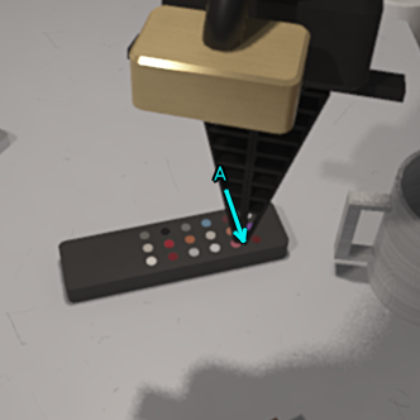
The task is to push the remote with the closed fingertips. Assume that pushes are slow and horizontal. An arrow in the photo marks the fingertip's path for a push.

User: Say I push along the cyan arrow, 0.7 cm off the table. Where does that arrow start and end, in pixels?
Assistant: From (226, 191) to (243, 240)

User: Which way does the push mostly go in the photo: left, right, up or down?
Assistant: down

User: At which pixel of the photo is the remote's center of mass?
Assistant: (174, 250)

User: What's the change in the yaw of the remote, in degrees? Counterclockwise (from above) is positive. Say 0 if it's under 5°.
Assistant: -15
